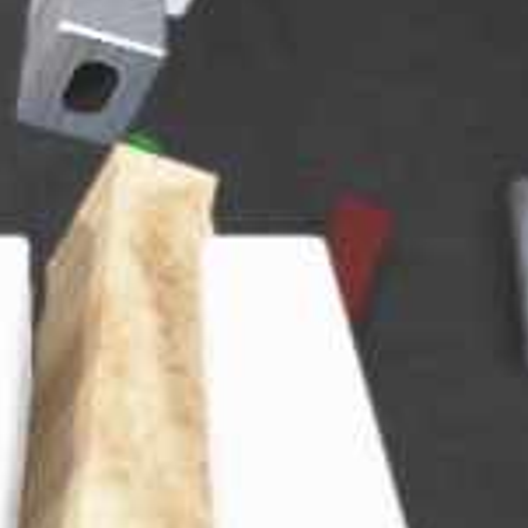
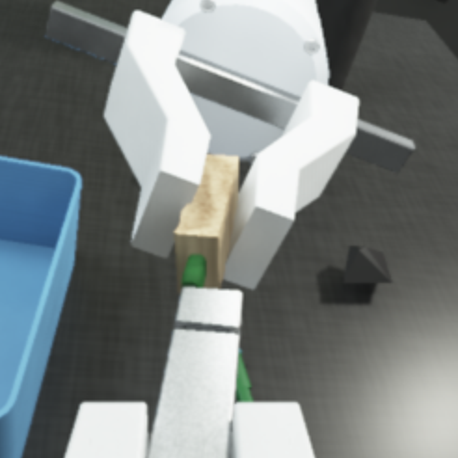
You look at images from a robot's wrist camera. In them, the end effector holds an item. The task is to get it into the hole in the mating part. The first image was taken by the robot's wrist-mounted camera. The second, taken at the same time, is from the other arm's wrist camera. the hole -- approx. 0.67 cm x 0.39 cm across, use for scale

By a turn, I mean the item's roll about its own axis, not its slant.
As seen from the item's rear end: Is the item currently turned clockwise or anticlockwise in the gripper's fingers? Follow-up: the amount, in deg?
Clockwise, 22°

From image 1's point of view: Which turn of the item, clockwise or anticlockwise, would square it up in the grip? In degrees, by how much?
Anticlockwise, 22°

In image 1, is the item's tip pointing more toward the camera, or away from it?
Away
